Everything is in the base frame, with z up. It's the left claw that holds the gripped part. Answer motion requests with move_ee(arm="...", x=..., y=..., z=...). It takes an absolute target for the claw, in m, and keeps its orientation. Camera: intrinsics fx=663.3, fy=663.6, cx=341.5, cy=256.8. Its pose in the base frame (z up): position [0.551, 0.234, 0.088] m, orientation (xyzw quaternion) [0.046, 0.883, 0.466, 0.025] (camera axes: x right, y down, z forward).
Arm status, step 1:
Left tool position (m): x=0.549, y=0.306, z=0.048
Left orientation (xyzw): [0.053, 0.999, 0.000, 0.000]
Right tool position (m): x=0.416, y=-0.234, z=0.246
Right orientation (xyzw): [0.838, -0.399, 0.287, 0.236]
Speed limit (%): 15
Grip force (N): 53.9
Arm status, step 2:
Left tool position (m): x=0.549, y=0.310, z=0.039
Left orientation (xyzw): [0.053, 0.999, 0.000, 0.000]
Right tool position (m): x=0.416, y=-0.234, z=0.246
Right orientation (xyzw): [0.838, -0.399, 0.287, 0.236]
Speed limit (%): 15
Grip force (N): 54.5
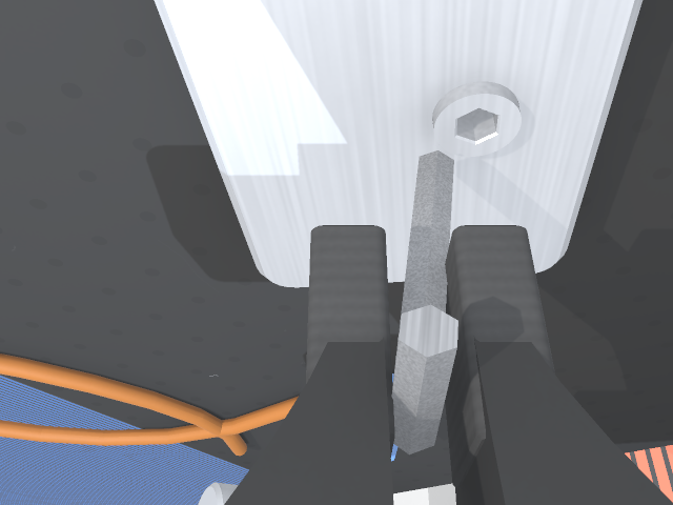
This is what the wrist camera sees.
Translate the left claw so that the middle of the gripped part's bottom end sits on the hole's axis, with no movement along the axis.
move_ee(arm="left", x=0.542, y=0.306, z=0.039)
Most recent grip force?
54.5 N
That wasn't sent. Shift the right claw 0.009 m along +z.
move_ee(arm="right", x=0.416, y=-0.234, z=0.255)
